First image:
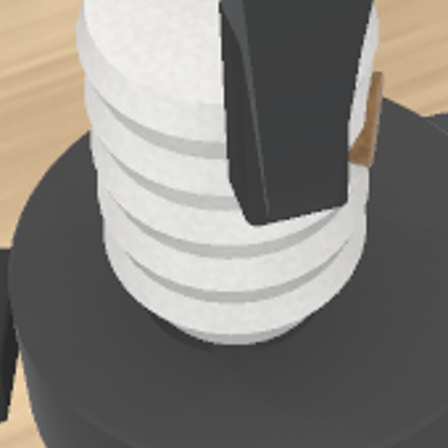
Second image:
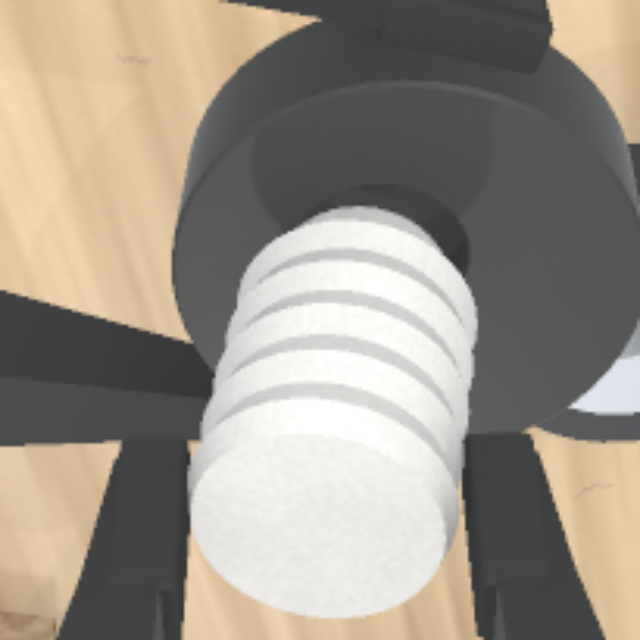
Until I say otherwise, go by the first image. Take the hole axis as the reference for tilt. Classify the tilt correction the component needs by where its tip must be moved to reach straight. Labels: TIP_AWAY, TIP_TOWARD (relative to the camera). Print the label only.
TIP_TOWARD
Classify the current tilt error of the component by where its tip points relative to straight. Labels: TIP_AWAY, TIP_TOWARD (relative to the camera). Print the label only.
TIP_AWAY
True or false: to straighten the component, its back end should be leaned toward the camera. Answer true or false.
false
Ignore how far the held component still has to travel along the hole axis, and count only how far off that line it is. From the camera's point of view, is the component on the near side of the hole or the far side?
The near side.
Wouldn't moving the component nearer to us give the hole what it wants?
No
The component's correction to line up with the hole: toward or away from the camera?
Away
